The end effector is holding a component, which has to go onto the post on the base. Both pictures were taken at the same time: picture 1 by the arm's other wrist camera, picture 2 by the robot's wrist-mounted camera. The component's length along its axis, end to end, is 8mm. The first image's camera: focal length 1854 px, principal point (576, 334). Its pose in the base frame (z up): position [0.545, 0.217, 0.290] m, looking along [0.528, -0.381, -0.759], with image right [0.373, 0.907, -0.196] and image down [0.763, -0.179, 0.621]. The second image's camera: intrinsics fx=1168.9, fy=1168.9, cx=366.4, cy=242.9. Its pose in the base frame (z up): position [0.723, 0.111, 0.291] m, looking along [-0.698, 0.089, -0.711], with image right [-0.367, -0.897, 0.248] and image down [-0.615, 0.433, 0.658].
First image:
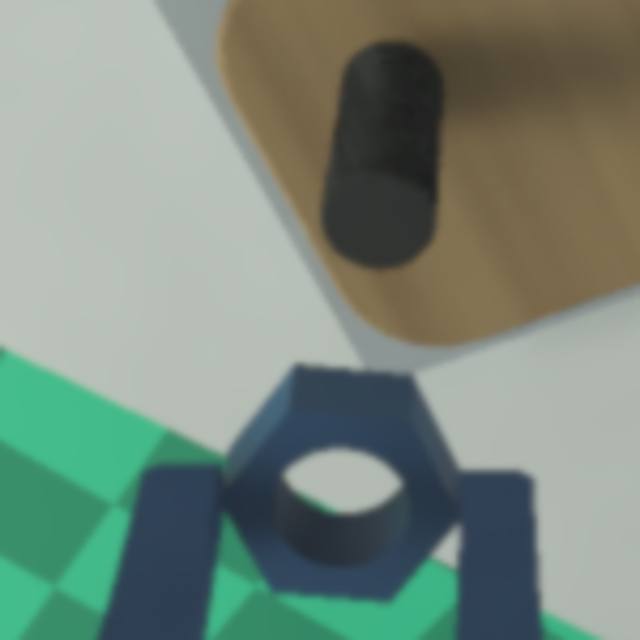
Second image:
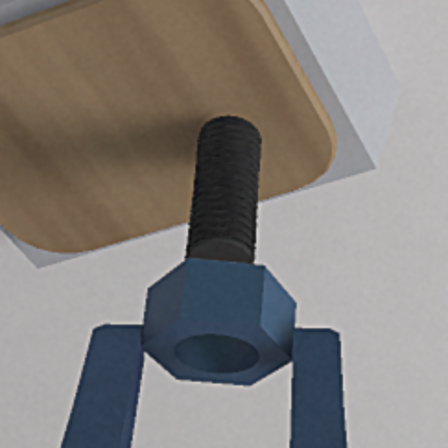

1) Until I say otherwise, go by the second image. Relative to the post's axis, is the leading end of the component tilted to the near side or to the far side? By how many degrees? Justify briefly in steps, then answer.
If it were straight, the component would be seen about 51° from end-on
It's seen about 60° from end-on
Its tail end leans 60 - 51 = 9° to the far side, so its leading end points to the near side
=> Near side, 9 deg
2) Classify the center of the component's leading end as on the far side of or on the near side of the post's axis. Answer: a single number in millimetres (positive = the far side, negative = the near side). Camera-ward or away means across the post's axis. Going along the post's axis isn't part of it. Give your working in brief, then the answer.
The second image: leading end at (222, 293), post at (219, 263)
The first image: leading end at (345, 456), post at (377, 223)
Let g be the gap along the axis, d the offset away from the second image's camera, and s the offset to the right in the second image
s ≈ 0.7 mm
In the second image it looks 3.7 mm out along the axis: 0.76 g + 0.65 d = 3.7
In the first image it looks 18.8 mm out along the axis: 0.51 g - 0.86 d + 0.02 s = 18.8
Solving: g = 15.6 mm, d = -12.6 mm
=> -12.6
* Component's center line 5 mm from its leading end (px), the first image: (342, 487)
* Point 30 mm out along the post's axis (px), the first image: (353, 440)
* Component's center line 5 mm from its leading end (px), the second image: (219, 328)
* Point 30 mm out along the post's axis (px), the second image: (204, 445)
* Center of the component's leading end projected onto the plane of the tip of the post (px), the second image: (230, 202)
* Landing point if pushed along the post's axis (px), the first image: (358, 345)
